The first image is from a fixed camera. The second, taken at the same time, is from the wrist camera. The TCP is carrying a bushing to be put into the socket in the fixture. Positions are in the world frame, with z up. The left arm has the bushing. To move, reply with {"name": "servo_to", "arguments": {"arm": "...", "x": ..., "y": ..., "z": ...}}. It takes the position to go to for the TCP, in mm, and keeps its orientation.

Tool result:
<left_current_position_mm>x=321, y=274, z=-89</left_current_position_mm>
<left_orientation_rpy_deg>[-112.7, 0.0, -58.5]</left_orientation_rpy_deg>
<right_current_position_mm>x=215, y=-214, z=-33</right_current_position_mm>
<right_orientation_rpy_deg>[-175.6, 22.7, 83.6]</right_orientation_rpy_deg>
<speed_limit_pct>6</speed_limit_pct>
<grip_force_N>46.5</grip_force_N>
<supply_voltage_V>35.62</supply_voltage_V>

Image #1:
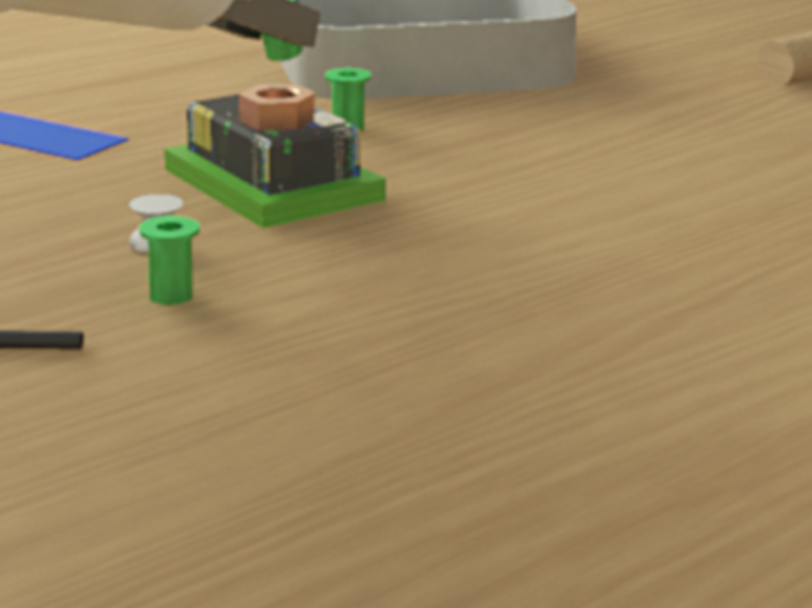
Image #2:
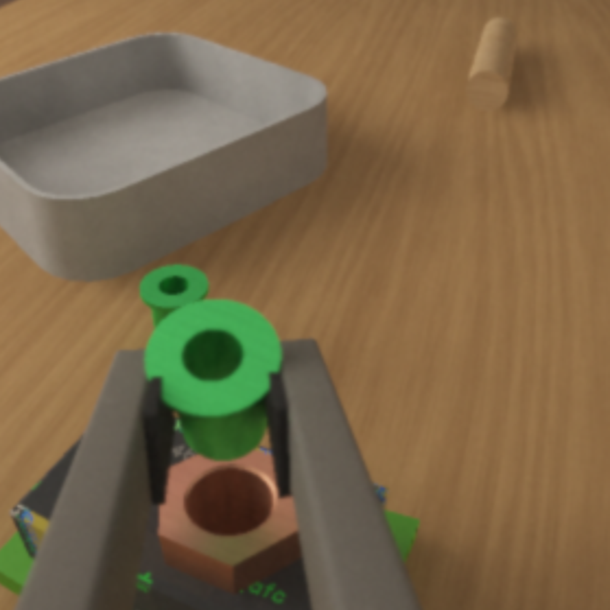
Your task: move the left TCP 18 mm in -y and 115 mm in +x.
{"name": "servo_to", "arguments": {"arm": "left", "x": 436, "y": 256, "z": -89}}

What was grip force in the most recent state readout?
46.5 N

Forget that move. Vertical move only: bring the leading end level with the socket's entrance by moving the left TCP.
{"name": "servo_to", "arguments": {"arm": "left", "x": 321, "y": 274, "z": -104}}
